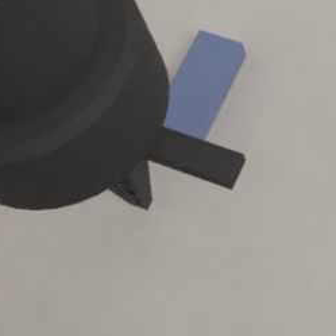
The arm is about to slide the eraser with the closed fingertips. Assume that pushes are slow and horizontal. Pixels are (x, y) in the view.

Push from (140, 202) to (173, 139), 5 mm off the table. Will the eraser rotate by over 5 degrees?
No
